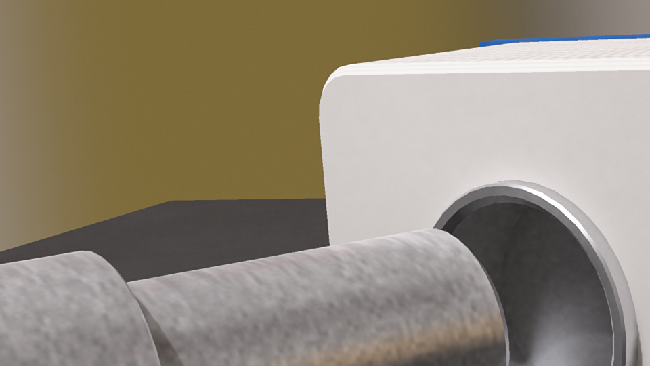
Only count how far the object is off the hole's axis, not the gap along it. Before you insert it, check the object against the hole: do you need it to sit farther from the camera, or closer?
Closer
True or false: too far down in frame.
False
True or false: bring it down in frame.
True
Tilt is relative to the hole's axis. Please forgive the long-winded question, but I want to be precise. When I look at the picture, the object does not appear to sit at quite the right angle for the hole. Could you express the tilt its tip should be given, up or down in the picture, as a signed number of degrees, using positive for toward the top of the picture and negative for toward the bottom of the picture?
+3.3°
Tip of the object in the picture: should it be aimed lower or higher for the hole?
higher
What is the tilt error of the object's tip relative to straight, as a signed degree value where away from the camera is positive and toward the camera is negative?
-10.4°
